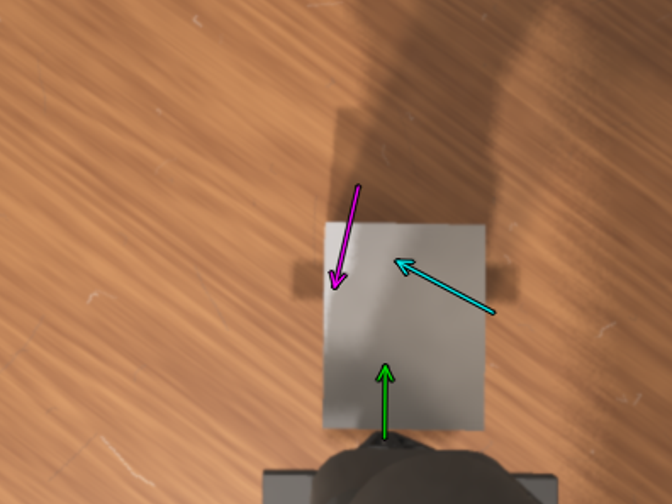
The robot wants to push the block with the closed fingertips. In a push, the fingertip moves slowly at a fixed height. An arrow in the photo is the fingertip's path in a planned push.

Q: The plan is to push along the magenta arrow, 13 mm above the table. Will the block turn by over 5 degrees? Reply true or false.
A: true

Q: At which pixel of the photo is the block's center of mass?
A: (393, 322)
